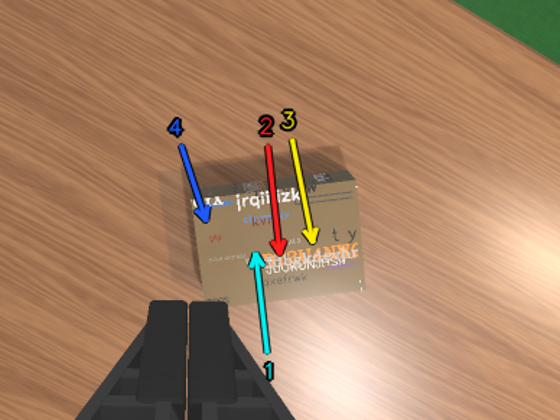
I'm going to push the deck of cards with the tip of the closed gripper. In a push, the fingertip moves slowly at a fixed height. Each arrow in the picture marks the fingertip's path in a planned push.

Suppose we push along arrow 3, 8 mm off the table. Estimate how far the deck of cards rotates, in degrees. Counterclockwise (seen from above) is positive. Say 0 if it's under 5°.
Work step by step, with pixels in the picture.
The push goes from (292, 140) to (312, 241).
In the picture, it goes mostly down.
The center of mass is at (277, 238).
The push's line passes right of the center of mass.
Pushing down, right of the center of mass, turns it clockwise.
Answer: -32
